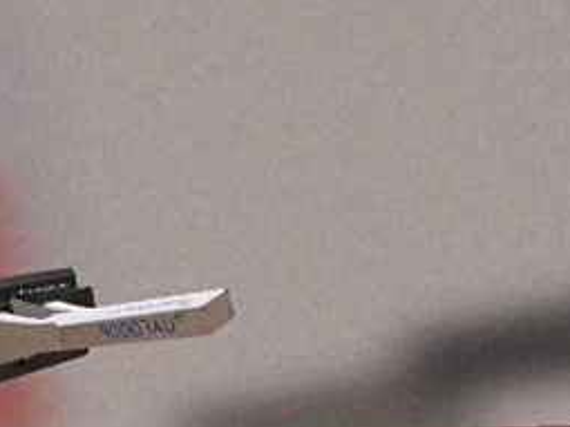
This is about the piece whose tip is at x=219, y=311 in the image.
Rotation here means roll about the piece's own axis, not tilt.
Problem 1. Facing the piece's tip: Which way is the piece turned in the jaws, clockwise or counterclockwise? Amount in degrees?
11° counterclockwise
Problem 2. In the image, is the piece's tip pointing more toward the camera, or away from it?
toward
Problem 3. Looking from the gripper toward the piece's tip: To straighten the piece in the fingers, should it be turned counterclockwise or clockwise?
counterclockwise
